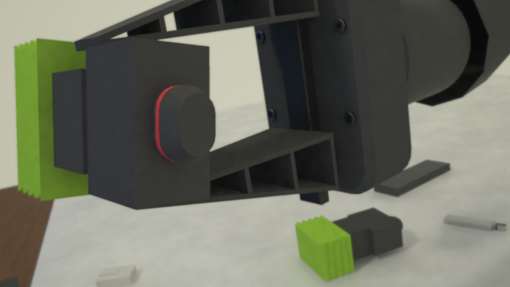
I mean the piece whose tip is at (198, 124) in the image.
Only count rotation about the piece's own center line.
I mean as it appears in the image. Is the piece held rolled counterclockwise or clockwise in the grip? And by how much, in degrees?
clockwise, 13°

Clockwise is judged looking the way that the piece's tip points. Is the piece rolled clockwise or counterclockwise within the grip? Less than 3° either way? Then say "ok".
counterclockwise

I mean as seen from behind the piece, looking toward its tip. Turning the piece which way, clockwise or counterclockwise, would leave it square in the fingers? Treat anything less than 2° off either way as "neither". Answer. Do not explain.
clockwise

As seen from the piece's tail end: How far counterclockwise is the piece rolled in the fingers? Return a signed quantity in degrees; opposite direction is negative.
13
